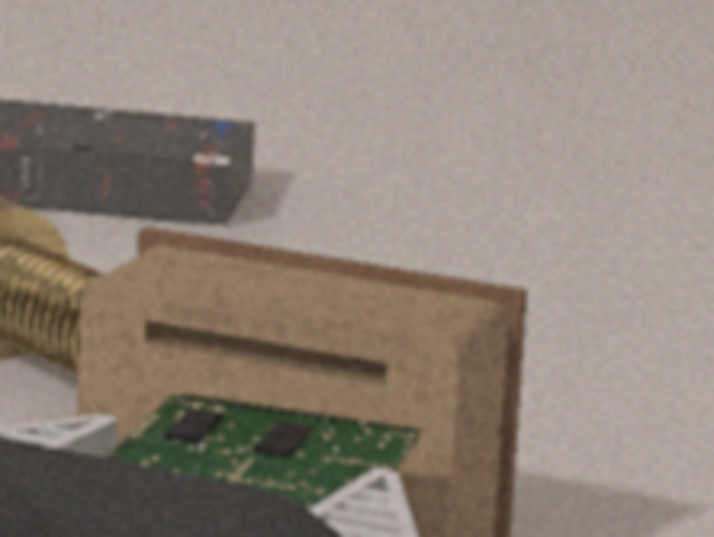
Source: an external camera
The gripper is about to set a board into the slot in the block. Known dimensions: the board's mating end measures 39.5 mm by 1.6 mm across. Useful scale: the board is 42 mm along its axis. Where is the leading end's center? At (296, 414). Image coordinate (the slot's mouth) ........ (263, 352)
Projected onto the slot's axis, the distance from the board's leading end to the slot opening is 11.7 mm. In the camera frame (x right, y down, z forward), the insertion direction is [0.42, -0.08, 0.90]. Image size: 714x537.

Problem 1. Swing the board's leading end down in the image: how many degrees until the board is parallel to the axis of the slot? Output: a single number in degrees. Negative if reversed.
0
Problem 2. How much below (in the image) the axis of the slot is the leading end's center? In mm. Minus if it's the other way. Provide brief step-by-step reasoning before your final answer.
Leading end at (296, 414), slot at (263, 352)
Gap along the axis ≈ 11.7 mm
Pushed straight in, it lands at (322, 394)
Its miss has a component of 35.1 px down in the image
Scale that way ≈ 6.12 px/mm
Offset = 35.1 / 6.12 = 5.7 mm
Final answer: 5.7
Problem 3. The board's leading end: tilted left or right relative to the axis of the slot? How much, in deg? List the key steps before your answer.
Leading end at (296, 414)
30 mm back along its center line: (246, 470)
If it were straight, that would be at (222, 467)
The difference has a component of 22.8 px right
At about 6.37 px/mm, that's 22.8 / 6.37 = 3.6 mm
Its back end leans asin(3.6 / 30) = 7° that way, so its leading end points left
Final answer: left, 7 degrees
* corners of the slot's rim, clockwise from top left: (145, 319), (387, 362), (385, 386), (144, 342)
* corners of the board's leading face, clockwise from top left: (175, 391), (420, 427), (419, 437), (175, 401)
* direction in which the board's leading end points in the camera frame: [0.31, -0.09, 0.95]
